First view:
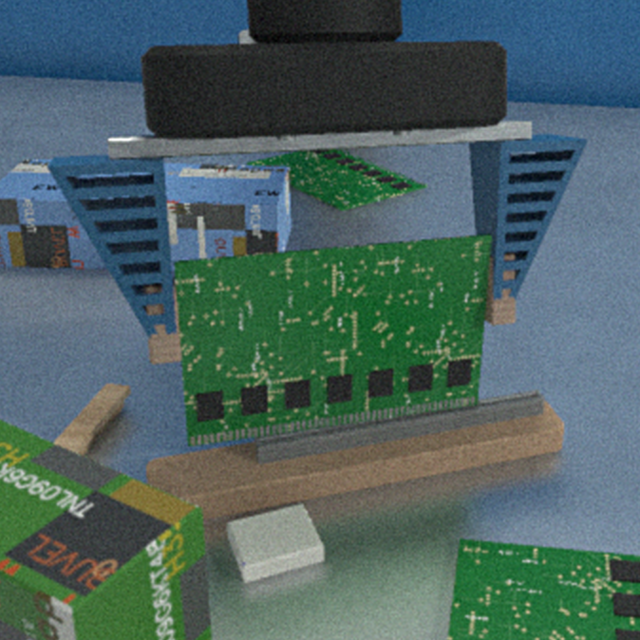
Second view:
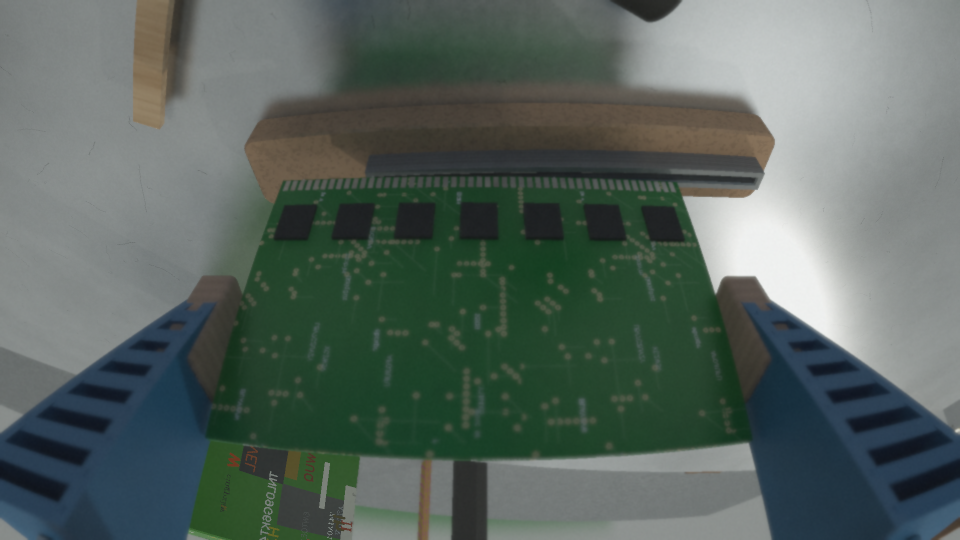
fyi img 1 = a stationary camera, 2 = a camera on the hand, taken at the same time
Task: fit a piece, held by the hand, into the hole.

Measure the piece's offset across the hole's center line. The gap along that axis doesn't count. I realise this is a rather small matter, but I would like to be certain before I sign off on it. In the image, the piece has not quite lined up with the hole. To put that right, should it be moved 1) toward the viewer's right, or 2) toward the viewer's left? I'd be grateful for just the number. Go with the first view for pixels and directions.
1
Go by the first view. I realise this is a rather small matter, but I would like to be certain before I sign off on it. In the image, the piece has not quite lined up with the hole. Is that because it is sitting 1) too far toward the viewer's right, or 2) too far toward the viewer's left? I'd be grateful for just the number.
2
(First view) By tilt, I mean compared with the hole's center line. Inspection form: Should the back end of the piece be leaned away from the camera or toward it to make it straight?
The back end should be leaned 1.8° away from the camera.
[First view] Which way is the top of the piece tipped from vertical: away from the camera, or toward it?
toward
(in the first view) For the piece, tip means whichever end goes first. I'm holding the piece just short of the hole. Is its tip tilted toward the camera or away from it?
Away from the camera.
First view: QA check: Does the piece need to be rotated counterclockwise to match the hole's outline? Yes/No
Yes
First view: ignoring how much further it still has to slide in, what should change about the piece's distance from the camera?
make it farther
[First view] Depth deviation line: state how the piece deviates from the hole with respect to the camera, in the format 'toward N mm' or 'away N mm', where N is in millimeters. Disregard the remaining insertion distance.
toward 6.0 mm
